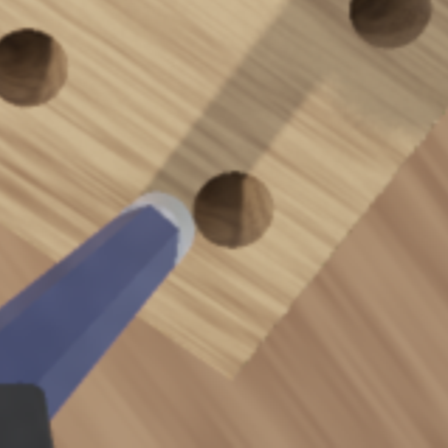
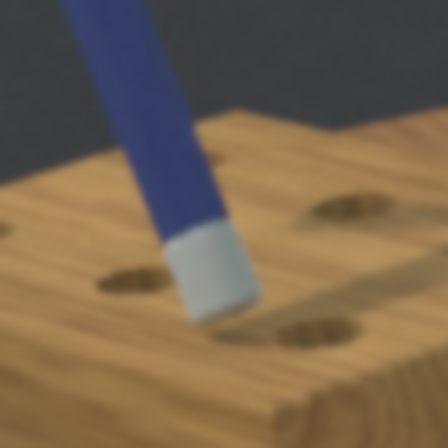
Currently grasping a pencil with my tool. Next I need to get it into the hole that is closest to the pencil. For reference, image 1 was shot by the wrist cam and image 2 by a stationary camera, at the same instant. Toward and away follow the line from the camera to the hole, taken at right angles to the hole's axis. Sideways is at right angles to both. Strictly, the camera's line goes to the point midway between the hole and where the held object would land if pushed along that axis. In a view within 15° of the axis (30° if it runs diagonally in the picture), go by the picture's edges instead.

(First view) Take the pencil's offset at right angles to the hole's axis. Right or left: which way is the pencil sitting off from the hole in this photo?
left

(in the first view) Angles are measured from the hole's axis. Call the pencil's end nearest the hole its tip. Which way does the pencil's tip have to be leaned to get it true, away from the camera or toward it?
Toward

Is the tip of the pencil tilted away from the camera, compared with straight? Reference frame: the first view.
Yes

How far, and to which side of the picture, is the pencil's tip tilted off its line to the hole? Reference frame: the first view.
12° to the right

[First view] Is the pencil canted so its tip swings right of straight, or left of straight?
Right

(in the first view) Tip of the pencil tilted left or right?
Right
